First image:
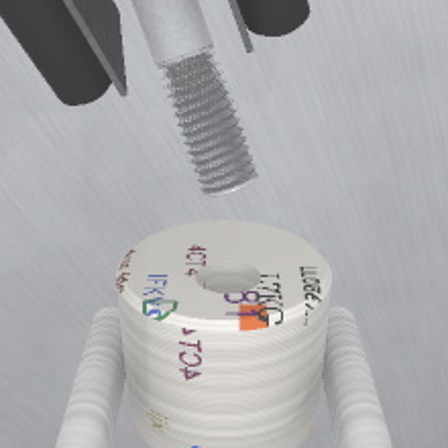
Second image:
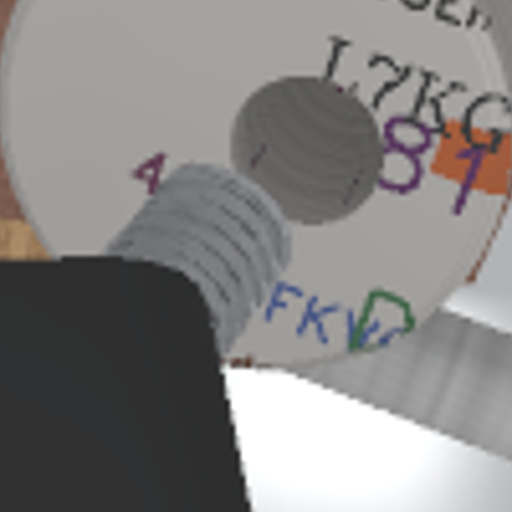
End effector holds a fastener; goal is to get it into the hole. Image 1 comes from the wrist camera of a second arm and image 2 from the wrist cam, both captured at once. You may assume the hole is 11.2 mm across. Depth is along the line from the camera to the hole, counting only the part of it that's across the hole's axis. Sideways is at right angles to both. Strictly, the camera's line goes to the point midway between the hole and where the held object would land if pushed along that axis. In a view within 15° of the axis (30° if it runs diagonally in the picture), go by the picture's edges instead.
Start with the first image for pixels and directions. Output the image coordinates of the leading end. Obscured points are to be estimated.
(231, 186)

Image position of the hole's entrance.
(228, 276)

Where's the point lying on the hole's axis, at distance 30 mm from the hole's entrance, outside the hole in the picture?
(228, 104)

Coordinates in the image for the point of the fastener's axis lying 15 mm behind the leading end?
(200, 99)

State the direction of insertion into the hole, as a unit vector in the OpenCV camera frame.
[0.00, 0.84, 0.54]

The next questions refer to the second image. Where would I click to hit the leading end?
(226, 223)

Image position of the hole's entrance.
(306, 151)

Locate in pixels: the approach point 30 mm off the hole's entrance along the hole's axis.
(194, 343)

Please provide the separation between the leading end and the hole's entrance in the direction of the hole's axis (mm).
16

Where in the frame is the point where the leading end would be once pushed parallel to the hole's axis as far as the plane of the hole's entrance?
(281, 135)

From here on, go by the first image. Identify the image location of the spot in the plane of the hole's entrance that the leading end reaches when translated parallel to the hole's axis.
(230, 270)

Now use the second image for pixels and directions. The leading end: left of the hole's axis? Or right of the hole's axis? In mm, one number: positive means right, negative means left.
-2

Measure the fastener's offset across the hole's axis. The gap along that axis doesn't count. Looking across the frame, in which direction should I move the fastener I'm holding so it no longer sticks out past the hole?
To the right.

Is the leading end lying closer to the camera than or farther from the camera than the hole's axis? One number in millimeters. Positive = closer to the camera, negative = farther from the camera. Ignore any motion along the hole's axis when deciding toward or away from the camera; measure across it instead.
0

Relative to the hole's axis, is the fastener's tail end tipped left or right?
Left

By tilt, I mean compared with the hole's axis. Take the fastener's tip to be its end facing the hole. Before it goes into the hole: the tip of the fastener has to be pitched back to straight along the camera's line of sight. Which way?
Away from the lens

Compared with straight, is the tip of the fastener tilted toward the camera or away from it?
The tip is tilted 20° toward the camera.

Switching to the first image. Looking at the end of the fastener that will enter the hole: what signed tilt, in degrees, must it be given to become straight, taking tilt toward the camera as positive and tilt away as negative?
-9°

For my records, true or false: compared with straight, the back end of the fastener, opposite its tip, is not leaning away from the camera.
False

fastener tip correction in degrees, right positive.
-19

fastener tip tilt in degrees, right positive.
19
